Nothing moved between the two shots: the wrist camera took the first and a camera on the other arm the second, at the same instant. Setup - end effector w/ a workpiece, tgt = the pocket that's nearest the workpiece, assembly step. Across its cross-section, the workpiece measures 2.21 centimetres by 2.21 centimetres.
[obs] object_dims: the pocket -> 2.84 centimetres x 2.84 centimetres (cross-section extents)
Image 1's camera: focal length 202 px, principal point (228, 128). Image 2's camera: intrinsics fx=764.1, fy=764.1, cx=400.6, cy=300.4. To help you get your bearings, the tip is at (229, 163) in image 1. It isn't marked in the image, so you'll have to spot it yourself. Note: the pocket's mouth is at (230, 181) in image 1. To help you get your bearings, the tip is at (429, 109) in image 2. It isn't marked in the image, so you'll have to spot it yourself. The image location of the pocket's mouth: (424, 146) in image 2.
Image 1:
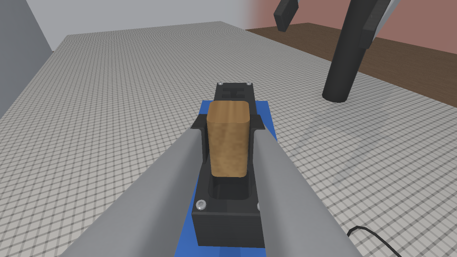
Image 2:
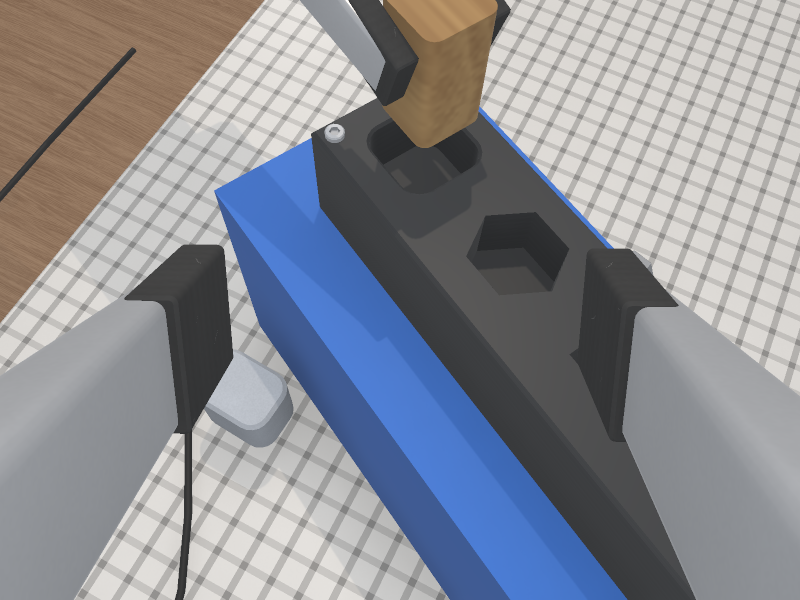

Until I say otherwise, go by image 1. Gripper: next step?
It's lined up and straight, so guide it straight in.
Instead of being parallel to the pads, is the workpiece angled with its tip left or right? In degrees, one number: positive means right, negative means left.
0.0
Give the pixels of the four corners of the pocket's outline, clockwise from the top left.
(212, 166), (249, 166), (251, 199), (208, 198)
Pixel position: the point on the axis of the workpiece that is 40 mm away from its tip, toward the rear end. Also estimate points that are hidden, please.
(228, 112)
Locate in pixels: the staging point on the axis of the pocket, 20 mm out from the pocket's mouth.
(230, 161)
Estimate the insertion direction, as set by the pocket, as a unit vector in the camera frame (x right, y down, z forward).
[0.01, 0.80, 0.60]
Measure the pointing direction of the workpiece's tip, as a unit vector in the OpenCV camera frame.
[0.01, 0.80, 0.60]
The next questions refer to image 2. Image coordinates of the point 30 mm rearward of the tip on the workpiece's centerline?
(437, 32)
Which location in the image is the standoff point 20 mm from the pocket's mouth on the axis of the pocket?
(428, 104)
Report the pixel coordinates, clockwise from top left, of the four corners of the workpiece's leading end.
(377, 101), (437, 68), (482, 117), (421, 152)
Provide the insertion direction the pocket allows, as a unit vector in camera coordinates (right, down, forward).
[-0.03, 0.43, 0.90]
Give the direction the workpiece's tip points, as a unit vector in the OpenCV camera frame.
[-0.03, 0.43, 0.90]
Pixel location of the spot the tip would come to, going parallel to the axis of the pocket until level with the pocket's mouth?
(426, 146)
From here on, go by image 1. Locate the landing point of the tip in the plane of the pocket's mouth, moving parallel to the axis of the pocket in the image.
(229, 181)
